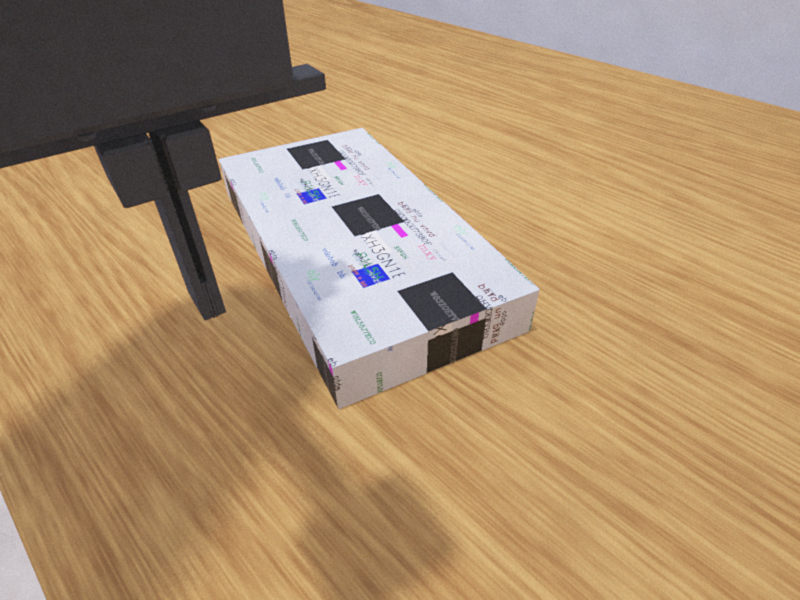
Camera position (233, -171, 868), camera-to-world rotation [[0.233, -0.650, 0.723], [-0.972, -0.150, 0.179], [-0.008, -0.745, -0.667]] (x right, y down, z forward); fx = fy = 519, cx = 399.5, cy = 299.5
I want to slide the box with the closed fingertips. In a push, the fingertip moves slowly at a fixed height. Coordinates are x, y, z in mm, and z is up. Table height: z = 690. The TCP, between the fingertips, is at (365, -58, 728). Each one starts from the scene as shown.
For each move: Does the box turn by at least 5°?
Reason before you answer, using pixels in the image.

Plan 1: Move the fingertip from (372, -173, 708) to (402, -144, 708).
Center of mass: (353, 233)
Path: (490, 373) to (433, 312)
The line of the push goes through the center of mass.
That leaves almost no lever to turn it.
Answer: No

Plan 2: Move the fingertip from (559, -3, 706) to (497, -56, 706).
Center of mass: (353, 233)
Path: (281, 139) to (321, 189)
The line of the push goes through the center of mass.
That leaves almost no lever to turn it.
Answer: No

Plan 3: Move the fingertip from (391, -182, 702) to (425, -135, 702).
Center of mass: (353, 233)
Path: (513, 353) to (423, 286)
The line of the push goes through the center of mass.
That leaves almost no lever to turn it.
Answer: No

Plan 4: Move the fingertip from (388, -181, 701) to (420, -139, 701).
Center of mass: (353, 233)
Path: (511, 359) to (429, 295)
Looking along the push, its line passes 1 mm left of the center of mass.
That leaves almost no lever to turn it.
Answer: No
